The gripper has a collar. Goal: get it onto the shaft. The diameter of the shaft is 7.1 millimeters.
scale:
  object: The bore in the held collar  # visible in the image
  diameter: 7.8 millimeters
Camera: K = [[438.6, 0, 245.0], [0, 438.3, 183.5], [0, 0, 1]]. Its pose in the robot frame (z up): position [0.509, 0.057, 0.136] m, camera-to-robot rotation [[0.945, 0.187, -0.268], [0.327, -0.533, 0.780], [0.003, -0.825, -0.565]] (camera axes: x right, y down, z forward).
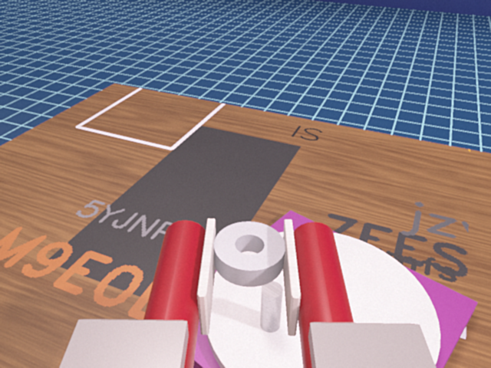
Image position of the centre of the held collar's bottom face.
(248, 261)
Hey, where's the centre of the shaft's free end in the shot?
(272, 289)
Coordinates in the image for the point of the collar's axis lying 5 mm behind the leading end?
(249, 247)
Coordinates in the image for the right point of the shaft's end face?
(283, 289)
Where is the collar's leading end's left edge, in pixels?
(214, 259)
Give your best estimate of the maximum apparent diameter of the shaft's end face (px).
22 px
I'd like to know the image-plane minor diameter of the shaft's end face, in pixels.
17 px
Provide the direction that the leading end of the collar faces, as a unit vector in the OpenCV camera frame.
[-0.03, 0.82, 0.57]
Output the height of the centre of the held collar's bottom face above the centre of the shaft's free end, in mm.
23.7 mm
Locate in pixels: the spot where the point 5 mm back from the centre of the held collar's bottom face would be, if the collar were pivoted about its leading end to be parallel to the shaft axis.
(248, 247)
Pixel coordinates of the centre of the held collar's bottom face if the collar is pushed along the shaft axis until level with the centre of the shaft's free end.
(248, 318)
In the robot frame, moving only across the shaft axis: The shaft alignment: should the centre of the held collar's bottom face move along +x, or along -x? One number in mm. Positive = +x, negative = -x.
3.5
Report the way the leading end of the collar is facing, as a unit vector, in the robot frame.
[-0.03, -0.01, -1.00]
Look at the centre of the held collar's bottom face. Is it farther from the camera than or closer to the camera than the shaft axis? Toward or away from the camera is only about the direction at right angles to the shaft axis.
closer
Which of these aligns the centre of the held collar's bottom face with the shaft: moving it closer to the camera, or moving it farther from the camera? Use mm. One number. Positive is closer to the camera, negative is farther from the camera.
-12.0
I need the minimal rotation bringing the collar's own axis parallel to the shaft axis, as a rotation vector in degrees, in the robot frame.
[0, -2, 0]
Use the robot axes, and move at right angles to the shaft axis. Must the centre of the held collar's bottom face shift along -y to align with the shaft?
no
